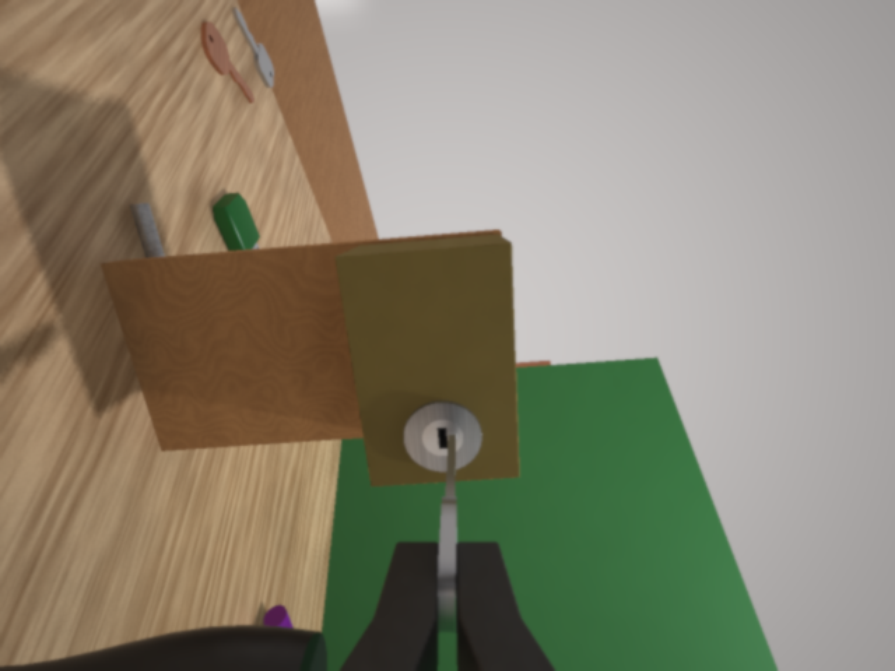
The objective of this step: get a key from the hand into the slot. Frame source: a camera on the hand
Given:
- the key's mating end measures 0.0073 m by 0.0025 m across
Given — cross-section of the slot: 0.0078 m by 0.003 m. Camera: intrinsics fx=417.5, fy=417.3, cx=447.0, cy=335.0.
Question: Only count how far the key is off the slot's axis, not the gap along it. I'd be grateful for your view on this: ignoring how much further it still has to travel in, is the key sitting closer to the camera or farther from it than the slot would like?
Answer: closer
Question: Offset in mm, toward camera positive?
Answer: 2 mm
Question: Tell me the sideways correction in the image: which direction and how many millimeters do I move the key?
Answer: Left, 3 mm
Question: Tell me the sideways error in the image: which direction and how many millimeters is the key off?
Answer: Right, 3 mm
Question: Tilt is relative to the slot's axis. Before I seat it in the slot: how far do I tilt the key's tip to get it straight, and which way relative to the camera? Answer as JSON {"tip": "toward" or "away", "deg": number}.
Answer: {"tip": "away", "deg": 11}
